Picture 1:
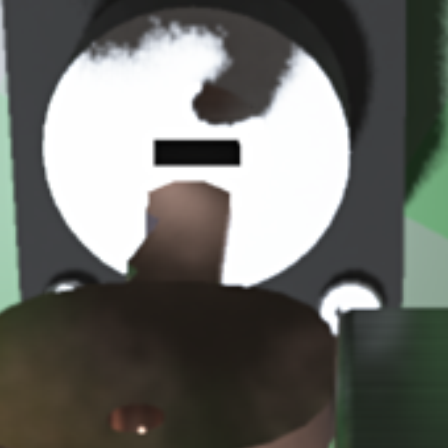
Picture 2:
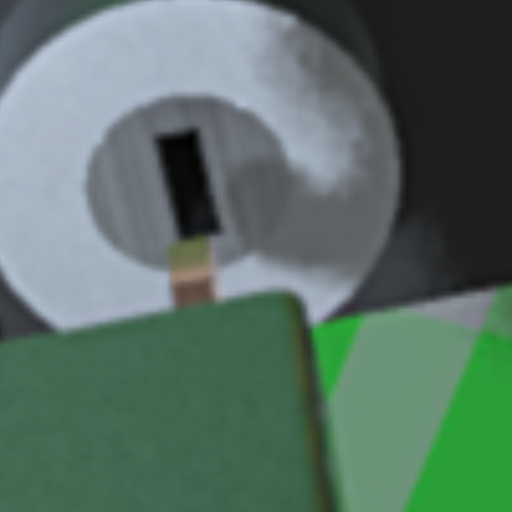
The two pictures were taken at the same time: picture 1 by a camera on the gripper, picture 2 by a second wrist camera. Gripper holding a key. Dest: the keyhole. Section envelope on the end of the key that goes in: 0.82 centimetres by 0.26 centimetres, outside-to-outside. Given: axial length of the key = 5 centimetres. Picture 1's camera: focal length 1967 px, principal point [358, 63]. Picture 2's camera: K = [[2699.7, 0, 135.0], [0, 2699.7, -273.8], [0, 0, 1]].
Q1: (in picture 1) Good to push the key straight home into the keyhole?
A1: Yes. It's lined up and straight, so slide it straight in.
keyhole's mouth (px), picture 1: [196, 153]
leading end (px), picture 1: [189, 191]
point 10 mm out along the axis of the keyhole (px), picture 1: [188, 193]
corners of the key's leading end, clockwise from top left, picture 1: [175, 178], [202, 178], [203, 205], [176, 205]
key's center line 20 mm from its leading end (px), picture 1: [169, 286]
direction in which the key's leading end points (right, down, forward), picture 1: [0.00, -0.32, 0.95]
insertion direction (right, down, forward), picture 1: [0.00, -0.32, 0.95]
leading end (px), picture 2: [195, 263]
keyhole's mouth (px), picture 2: [188, 185]
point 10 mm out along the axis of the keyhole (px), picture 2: [195, 264]
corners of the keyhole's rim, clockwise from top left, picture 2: [152, 135], [198, 126], [223, 233], [178, 242]
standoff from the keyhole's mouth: 9.7 mm
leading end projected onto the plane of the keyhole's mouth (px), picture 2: [188, 186]
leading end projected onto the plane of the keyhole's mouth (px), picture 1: [197, 153]
